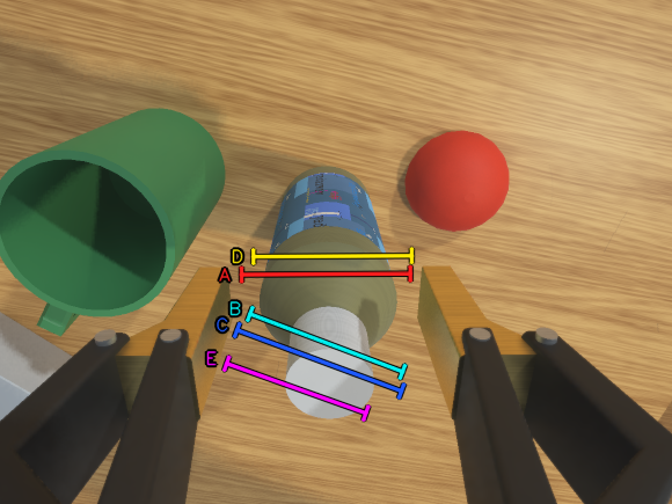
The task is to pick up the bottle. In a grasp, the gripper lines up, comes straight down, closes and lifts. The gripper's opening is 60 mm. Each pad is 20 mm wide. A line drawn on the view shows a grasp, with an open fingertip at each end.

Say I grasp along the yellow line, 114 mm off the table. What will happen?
It slips out of the fingers as they lift.
